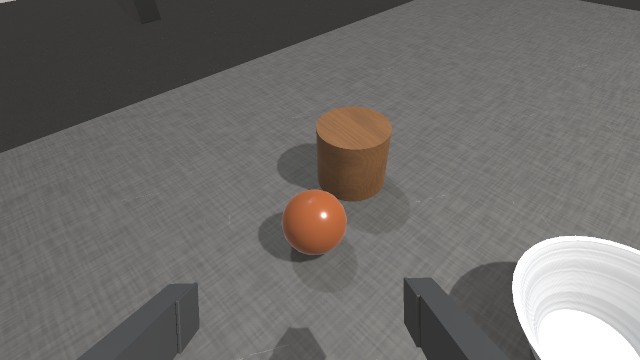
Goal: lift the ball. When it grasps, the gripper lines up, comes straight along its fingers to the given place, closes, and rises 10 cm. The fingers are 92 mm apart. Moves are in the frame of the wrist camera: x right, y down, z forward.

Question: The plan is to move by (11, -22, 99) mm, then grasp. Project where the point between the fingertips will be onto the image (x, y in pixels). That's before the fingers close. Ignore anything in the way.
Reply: (323, 224)

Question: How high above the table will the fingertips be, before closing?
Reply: 28 mm

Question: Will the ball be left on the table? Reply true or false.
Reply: false
